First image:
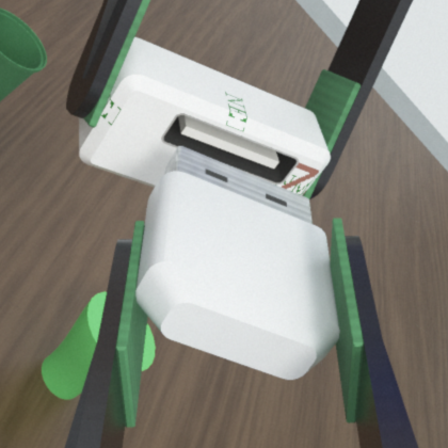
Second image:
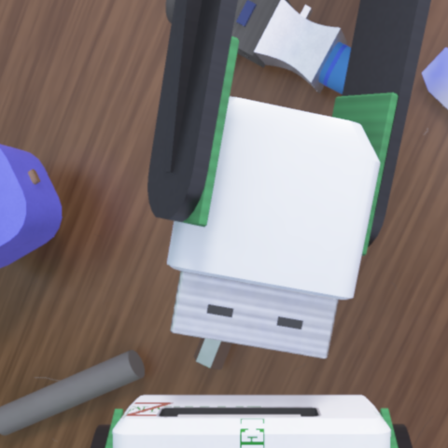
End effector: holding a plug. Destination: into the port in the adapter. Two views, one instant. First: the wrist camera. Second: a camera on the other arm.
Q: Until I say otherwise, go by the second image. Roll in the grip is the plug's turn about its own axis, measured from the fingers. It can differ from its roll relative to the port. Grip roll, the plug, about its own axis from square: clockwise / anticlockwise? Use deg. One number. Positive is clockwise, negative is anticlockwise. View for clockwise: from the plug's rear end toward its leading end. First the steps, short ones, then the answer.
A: Across its leading end, its midline runs from (170, 329) to (324, 355)
Square in the fingers, that would run from (178, 336) to (311, 348)
So it's rolled about 27° clockwise
Answer: 27

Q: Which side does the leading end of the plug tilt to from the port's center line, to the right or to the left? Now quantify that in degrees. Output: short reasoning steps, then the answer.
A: Leading end at (248, 342)
30 mm back along its center line: (277, 185)
If it were straight, that would be at (248, 182)
The difference has a component of 29.0 px to the right
At about 5.39 px/mm, that's 29.0 / 5.39 = 5.4 mm
Its rear end leans asin(5.4 / 30) = 10° that way, so its leading end points to the left
Answer: Left, 10°

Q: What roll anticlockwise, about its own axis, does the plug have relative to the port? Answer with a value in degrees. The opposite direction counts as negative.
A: 4

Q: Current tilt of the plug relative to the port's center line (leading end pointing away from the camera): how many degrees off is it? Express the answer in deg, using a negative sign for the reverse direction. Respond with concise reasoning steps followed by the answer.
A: If it were straight, the plug would be seen about 82° from end-on
It's seen about 81° from end-on
Its rear end leans 82 - 81 = 1° nearer to the camera, so its leading end points further from the camera
Answer: 1

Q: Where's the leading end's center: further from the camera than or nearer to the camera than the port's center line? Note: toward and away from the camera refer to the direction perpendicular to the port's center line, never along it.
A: Nearer
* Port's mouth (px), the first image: (231, 150)
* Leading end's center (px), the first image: (238, 184)
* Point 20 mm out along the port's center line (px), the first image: (247, 213)
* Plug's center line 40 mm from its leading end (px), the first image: (239, 327)
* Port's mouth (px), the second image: (239, 412)
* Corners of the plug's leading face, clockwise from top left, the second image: (171, 326), (321, 352), (327, 359), (169, 332)
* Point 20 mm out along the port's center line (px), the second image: (239, 309)
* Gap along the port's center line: 13.8 mm
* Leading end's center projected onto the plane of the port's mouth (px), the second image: (248, 413)
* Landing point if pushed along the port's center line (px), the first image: (228, 143)
